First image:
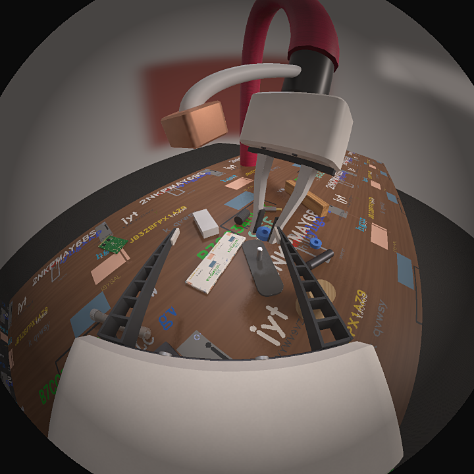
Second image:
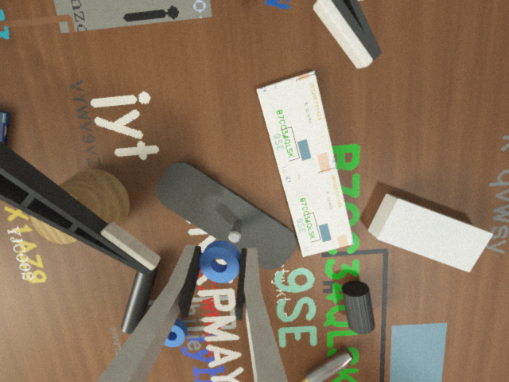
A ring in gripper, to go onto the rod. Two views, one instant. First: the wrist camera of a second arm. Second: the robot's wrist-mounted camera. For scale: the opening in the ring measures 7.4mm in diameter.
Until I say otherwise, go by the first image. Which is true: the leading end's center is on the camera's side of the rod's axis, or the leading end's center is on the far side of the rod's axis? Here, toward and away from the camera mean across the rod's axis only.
camera's side
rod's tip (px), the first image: (259, 248)
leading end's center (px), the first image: (263, 235)
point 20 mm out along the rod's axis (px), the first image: (260, 235)
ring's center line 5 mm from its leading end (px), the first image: (264, 232)
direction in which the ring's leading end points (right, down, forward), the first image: [-0.13, 0.73, 0.67]
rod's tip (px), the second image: (234, 237)
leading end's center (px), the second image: (222, 257)
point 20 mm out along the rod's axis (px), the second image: (230, 255)
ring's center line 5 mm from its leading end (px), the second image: (219, 263)
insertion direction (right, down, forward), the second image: [0.02, -0.22, 0.97]
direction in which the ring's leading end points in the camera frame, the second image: [0.15, -0.30, 0.94]
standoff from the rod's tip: 21.6 mm
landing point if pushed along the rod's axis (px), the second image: (228, 238)
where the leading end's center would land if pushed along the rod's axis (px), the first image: (262, 249)

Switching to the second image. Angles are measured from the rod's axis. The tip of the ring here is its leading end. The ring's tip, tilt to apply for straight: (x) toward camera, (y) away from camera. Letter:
y

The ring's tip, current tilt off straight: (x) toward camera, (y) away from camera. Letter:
x

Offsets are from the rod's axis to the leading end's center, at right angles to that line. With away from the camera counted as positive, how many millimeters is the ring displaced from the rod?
1.4 mm

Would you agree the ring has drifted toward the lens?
No
